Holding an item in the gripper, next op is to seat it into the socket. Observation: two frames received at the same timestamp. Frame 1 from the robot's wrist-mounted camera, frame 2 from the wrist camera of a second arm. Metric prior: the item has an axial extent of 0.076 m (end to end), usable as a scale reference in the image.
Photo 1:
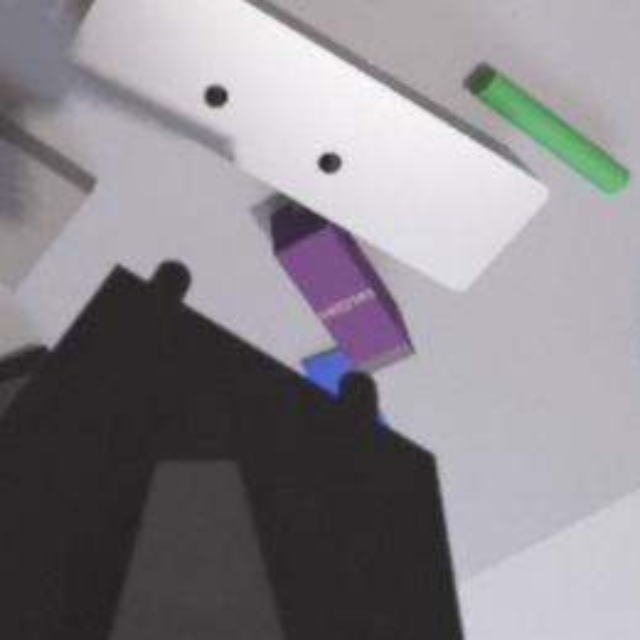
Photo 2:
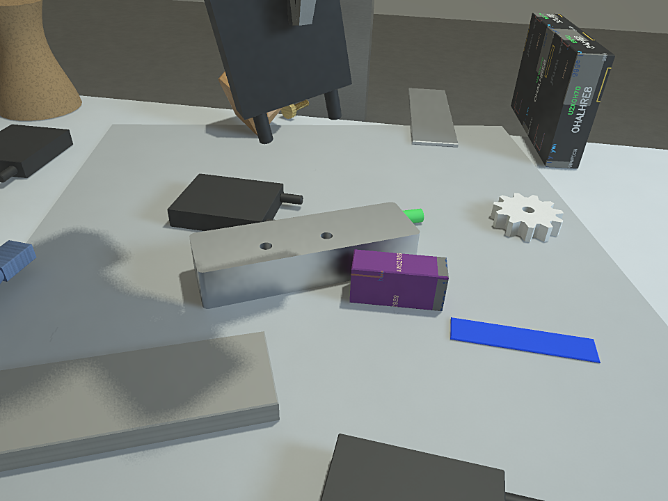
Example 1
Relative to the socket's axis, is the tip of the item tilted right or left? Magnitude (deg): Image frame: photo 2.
right, 11 degrees
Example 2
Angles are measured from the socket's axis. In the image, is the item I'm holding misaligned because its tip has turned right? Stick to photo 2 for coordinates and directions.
Yes
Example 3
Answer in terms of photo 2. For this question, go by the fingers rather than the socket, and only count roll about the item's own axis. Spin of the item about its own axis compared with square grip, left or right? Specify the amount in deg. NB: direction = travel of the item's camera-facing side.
left, 28 degrees
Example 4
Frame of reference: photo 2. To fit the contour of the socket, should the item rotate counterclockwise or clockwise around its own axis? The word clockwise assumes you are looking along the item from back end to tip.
clockwise
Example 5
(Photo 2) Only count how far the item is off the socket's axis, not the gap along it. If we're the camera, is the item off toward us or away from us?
toward us
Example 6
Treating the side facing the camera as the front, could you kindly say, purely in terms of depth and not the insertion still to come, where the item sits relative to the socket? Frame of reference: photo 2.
In front of it
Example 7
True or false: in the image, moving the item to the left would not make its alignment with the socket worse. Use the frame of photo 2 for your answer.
True
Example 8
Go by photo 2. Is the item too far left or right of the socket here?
right
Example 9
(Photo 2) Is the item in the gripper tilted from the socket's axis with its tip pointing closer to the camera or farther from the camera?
farther
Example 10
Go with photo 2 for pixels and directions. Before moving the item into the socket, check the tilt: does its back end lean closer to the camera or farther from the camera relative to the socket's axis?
closer
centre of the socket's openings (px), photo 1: x=273, y=130
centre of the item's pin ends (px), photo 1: x=264, y=329
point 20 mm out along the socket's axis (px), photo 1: x=277, y=163
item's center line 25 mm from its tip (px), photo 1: x=239, y=436
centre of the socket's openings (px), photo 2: x=296, y=240
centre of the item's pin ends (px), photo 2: x=301, y=129
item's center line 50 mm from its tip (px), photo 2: x=276, y=13
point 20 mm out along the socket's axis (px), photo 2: x=296, y=208
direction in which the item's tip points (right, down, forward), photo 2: [0.16, 0.77, 0.61]
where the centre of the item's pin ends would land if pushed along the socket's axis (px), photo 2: x=302, y=249
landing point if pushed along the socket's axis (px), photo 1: x=256, y=158
